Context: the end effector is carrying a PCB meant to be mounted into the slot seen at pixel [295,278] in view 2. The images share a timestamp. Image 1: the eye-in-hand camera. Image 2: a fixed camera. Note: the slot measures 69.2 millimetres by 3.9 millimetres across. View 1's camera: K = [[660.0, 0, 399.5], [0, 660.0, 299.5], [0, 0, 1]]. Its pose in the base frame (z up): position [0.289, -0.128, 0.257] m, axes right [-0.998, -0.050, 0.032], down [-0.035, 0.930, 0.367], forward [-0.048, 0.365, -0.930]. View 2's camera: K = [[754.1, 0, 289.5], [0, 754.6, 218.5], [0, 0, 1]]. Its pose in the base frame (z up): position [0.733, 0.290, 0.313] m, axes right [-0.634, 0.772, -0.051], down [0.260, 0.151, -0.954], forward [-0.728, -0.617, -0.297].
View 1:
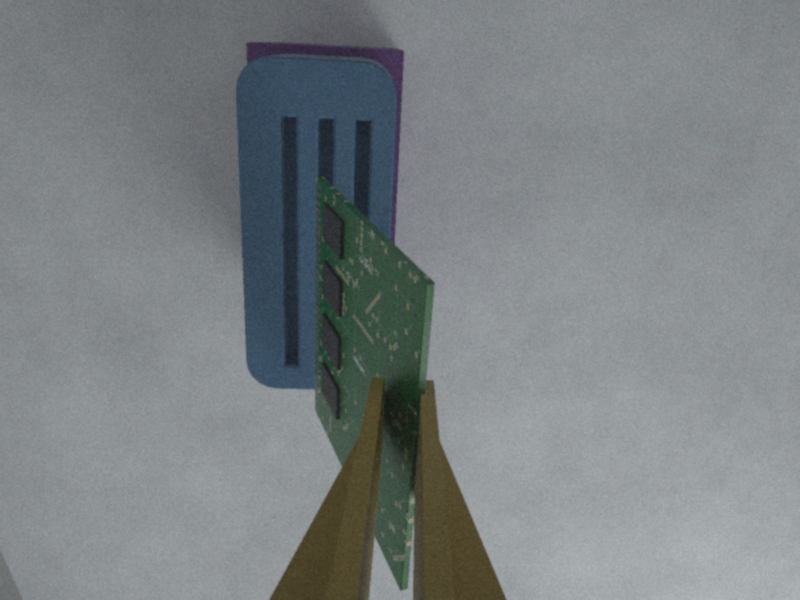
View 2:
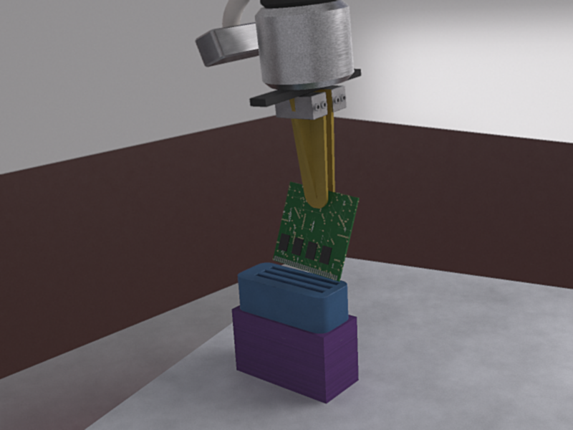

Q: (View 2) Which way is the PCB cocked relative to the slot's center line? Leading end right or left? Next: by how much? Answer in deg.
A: left, 15.5 deg
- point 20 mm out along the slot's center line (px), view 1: (318, 276)
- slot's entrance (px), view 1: (324, 251)
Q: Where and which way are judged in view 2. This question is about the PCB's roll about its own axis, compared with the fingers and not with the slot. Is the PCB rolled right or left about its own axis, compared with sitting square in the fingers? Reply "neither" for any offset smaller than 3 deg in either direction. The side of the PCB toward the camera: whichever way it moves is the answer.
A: neither
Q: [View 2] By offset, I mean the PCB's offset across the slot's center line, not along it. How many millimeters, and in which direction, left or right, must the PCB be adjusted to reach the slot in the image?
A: 7.7 mm, left
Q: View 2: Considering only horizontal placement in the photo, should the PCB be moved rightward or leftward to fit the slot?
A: It should be moved leftward.
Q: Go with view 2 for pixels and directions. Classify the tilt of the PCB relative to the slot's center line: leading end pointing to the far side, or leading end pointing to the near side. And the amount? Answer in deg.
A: near side, 13.4 deg
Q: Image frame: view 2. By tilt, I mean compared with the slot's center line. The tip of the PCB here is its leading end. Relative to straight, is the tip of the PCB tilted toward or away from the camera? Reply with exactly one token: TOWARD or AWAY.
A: TOWARD
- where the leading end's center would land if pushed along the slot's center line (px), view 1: (321, 288)
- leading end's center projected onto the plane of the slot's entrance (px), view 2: (305, 281)
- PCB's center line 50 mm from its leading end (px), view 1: (385, 407)
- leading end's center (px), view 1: (318, 302)
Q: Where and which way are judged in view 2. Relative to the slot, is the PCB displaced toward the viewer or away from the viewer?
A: Toward the viewer
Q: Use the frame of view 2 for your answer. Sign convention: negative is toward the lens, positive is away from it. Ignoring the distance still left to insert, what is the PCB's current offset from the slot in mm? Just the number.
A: -7.5
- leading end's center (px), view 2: (305, 270)
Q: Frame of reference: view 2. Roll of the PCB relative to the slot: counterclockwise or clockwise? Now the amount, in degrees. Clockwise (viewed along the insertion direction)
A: counterclockwise, 0.2 deg
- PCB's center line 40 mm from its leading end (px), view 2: (316, 221)
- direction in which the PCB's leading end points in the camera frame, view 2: [-0.22, 0.97, 0.07]
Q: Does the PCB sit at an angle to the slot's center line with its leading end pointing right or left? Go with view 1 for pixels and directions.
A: left
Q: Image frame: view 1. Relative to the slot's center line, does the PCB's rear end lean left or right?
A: right
